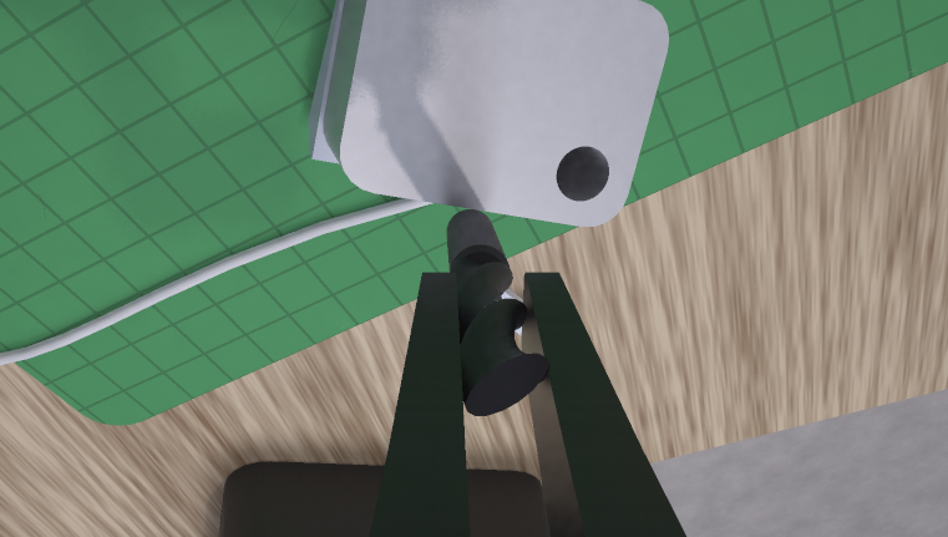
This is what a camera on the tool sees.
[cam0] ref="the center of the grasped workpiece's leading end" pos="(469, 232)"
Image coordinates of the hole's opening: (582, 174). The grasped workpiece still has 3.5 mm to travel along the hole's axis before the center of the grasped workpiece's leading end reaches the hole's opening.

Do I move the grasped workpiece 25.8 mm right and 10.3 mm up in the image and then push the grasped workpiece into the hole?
Not yet. Swing the grasped workpiece's back end 12 deg right and 8 deg down in the image, pivoting on its leading end. Then make that move, and slide it straight in.
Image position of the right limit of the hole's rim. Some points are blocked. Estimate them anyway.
(609, 172)
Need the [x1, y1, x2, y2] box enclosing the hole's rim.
[556, 146, 609, 201]
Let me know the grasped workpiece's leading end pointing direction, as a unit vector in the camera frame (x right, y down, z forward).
[0.00, -0.21, 0.98]
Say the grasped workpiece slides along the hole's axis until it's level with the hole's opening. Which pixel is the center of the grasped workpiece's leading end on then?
(465, 227)
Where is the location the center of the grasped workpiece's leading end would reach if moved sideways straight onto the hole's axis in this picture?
(588, 177)
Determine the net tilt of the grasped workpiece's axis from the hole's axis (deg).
15 deg
